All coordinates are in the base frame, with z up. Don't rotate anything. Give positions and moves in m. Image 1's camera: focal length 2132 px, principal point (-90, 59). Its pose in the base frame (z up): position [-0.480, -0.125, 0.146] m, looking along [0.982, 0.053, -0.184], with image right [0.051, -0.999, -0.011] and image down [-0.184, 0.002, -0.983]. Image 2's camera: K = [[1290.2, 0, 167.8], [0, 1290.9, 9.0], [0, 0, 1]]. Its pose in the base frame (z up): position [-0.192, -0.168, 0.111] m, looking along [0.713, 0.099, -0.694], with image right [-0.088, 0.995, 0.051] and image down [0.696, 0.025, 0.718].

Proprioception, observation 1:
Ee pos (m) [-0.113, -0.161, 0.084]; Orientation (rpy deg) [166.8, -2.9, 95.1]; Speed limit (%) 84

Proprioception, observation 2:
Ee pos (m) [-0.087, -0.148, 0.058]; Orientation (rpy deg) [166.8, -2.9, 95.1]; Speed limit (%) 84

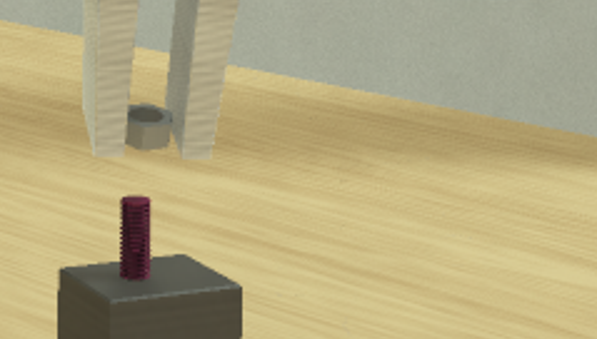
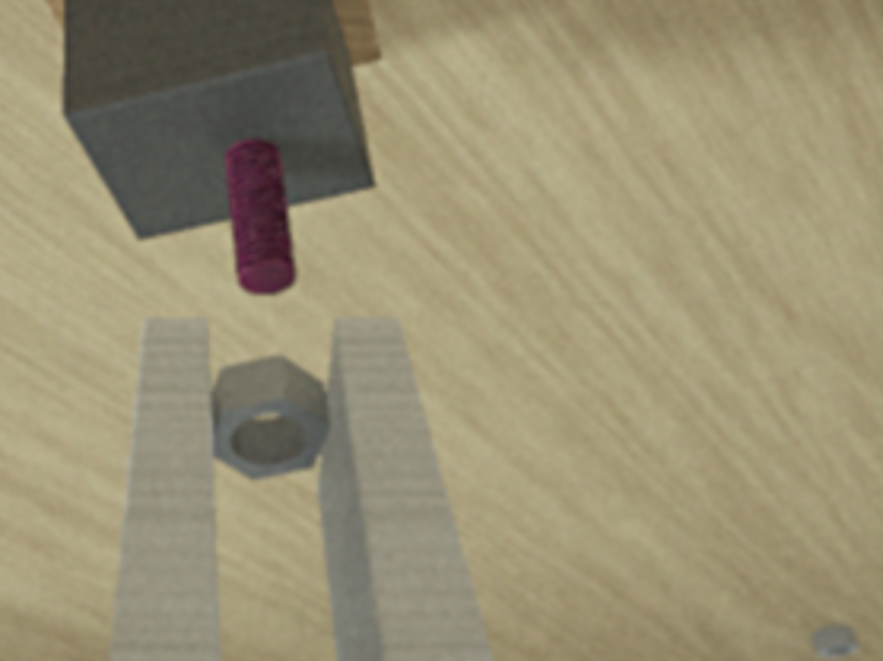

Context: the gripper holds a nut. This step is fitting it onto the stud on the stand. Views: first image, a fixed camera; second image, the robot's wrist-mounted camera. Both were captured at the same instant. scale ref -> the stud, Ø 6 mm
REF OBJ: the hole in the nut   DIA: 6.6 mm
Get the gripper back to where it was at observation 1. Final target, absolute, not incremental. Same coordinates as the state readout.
[-0.113, -0.161, 0.084]

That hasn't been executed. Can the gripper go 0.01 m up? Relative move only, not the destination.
[0.000, 0.000, 0.010]

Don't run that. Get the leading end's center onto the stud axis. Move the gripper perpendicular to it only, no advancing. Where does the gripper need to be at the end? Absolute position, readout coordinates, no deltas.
[-0.087, -0.147, 0.058]
